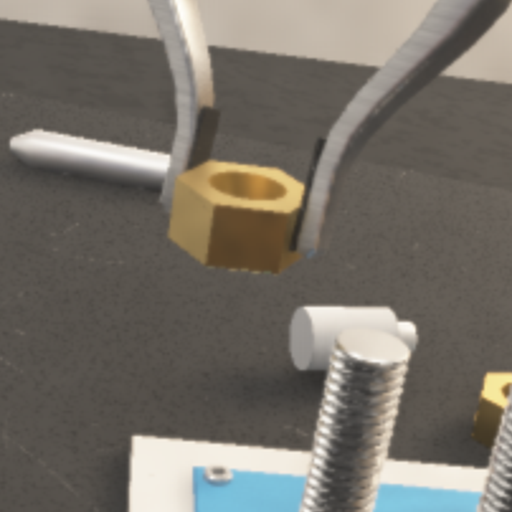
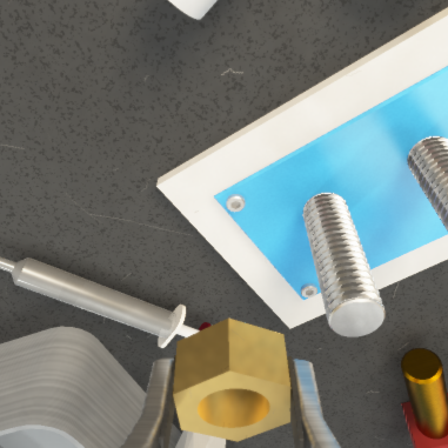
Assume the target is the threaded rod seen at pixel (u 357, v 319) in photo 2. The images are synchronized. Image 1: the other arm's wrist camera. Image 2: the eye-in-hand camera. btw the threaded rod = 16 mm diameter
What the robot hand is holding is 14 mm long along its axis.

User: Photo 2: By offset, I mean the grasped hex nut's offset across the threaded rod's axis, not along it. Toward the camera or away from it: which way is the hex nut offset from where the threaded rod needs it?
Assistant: Toward
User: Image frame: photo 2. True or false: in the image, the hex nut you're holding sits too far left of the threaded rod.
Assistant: True
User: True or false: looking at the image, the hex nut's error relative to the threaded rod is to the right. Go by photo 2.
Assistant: False
